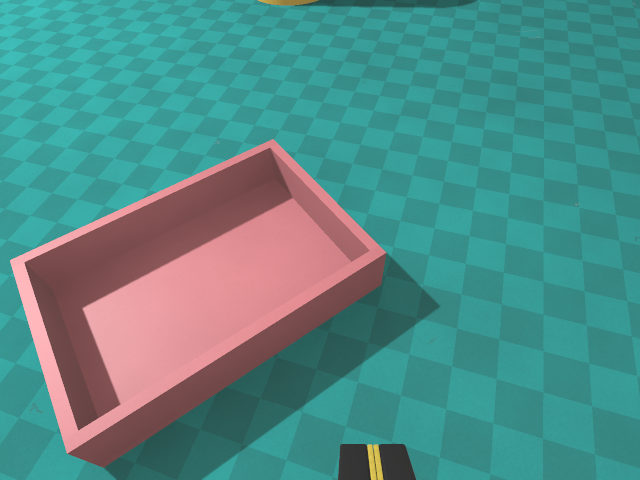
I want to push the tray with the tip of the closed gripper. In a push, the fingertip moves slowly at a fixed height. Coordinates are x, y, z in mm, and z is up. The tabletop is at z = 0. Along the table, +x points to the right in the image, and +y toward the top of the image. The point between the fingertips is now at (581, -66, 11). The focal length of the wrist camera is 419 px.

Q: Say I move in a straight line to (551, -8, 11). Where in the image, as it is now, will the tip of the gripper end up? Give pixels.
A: (273, 290)

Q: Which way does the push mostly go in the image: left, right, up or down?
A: up

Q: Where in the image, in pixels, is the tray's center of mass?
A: (206, 278)

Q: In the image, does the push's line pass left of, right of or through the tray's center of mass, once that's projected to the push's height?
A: Right of it

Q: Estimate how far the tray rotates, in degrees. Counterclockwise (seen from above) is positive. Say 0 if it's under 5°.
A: 14

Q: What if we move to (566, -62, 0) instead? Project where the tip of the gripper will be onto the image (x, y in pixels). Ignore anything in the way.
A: (316, 469)

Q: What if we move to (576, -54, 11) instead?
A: (350, 432)

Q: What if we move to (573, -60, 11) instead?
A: (340, 455)

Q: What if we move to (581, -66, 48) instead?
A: (385, 449)

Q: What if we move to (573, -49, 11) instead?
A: (339, 411)
